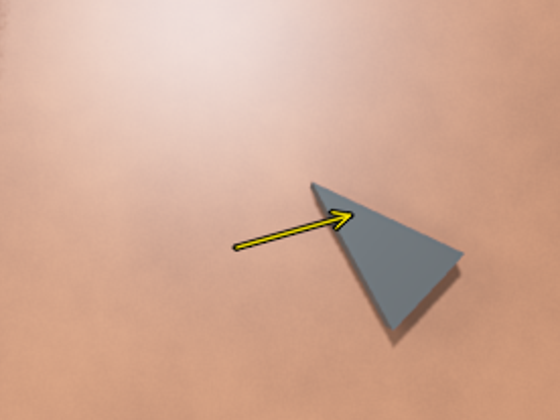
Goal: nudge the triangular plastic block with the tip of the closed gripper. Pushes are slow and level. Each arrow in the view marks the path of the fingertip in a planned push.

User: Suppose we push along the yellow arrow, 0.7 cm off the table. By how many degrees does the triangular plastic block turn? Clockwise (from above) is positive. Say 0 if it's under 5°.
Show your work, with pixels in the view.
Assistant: The push goes from (236, 247) to (349, 215).
In the view, it goes mostly right.
The center of mass is at (386, 255).
The push's line passes above the center of mass.
Pushing right, above the center of mass, turns it clockwise.
Answer: 28
